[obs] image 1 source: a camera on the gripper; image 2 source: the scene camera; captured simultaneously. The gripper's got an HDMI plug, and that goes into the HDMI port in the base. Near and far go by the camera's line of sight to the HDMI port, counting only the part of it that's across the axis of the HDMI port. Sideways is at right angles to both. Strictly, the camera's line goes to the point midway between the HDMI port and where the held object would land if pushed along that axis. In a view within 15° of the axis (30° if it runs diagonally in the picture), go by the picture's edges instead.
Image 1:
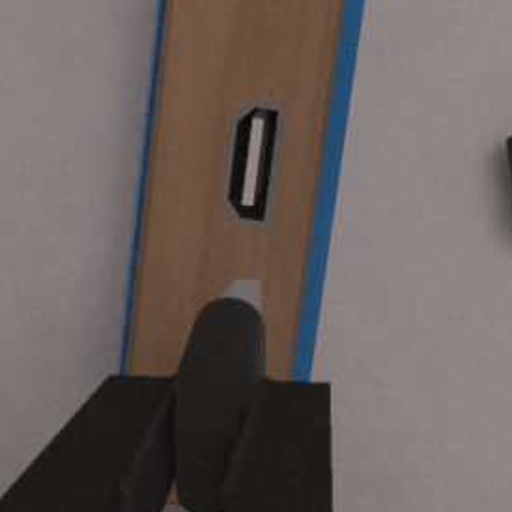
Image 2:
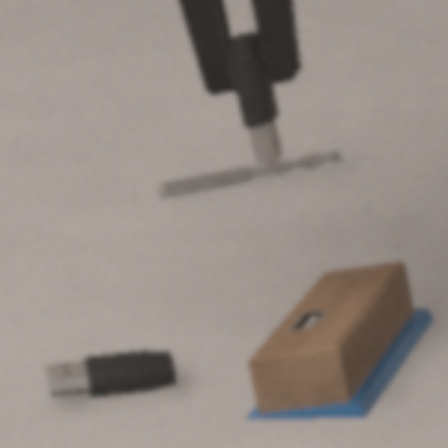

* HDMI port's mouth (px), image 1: [252, 163]
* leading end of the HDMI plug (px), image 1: [239, 340]
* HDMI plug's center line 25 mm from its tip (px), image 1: [212, 435]
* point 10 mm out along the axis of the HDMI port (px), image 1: [242, 181]
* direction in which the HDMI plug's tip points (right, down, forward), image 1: [-0.07, -0.33, 0.94]
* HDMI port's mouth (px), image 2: [308, 320]
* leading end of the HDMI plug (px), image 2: [270, 160]
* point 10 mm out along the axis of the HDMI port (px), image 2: [300, 277]
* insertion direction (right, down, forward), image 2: [0.19, 0.94, 0.27]
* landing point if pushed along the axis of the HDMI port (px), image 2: [302, 309]
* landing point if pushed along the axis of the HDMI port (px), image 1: [274, 252]
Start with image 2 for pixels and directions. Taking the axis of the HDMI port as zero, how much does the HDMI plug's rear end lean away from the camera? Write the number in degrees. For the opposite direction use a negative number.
3
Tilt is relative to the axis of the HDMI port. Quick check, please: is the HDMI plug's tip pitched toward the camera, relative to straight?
Yes
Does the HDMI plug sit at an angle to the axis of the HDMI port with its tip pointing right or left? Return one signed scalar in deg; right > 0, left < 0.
1
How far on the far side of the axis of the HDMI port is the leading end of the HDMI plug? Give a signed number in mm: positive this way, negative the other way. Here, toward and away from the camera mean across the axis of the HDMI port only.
11.7
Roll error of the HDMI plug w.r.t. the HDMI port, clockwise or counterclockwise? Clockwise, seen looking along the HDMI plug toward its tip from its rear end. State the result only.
counterclockwise
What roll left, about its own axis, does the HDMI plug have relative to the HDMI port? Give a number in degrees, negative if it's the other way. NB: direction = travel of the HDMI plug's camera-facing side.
-7
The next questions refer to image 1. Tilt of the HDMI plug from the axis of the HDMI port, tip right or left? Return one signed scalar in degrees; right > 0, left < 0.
-2
